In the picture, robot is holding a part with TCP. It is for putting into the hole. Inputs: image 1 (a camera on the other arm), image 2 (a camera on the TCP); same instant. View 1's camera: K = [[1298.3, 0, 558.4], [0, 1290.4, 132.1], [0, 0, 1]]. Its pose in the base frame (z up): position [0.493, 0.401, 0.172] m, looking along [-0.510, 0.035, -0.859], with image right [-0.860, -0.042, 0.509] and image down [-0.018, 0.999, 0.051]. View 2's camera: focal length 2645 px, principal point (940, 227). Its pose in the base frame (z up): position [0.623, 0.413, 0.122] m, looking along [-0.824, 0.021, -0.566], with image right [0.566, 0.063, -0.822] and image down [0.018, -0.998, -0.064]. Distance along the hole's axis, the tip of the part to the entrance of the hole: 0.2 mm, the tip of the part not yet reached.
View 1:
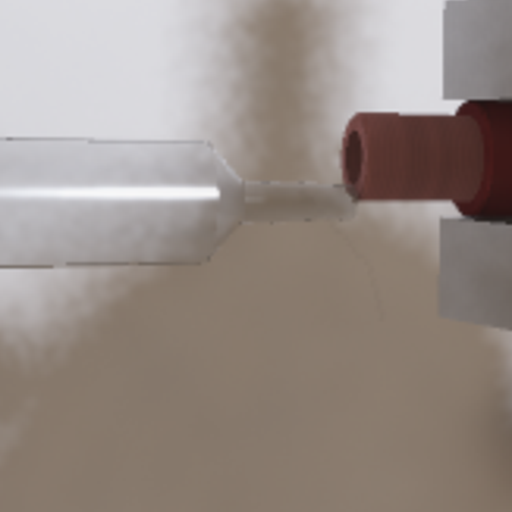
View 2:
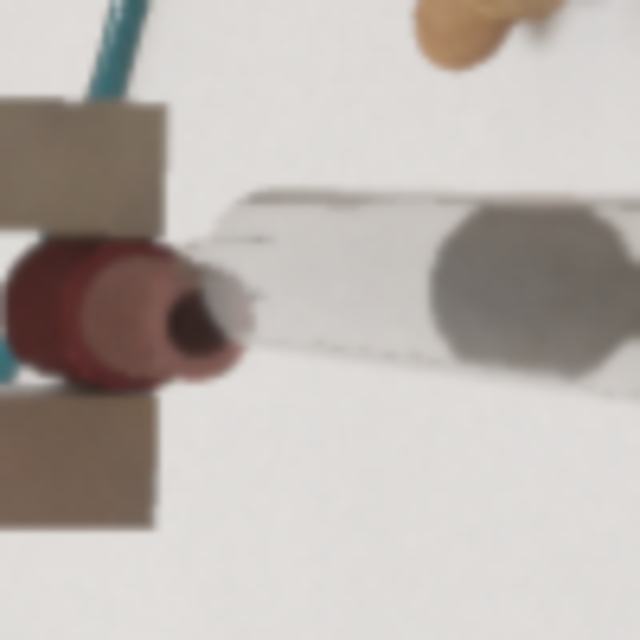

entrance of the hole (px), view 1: (353, 156)
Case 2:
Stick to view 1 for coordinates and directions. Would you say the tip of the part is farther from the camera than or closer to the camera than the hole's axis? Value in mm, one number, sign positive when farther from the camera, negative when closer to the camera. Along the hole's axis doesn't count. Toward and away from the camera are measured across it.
-0.3
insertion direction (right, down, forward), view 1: [0.89, 0.02, 0.45]
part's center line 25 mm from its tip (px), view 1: (52, 202)
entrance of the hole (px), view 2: (200, 323)
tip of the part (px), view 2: (197, 262)
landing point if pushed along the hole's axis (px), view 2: (196, 262)
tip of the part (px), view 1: (352, 202)
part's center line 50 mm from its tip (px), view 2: (591, 295)
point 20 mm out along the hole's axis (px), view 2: (331, 340)
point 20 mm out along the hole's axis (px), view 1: (120, 153)
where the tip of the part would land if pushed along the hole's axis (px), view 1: (354, 202)
